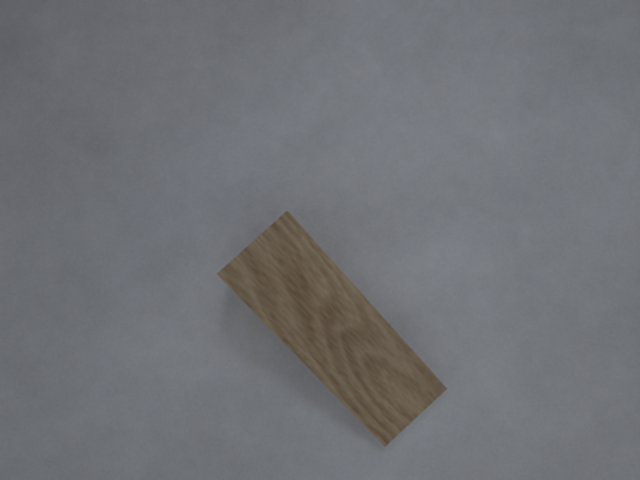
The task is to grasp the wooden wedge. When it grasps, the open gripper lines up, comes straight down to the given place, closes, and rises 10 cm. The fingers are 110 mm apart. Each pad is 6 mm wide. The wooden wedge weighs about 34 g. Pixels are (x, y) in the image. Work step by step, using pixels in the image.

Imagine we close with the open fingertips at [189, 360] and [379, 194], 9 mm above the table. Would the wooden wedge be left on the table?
Way in: clear.
The fingers overlap it by 14 mm from their tips.
Width at the pads: 37 mm
Once gripped, the pads press on it head-on.
Weight: about 34 g
Center of mass: [316, 308], 19 mm horizontally from the middle of where it's gripped
The pads can hold that.
Answer: No
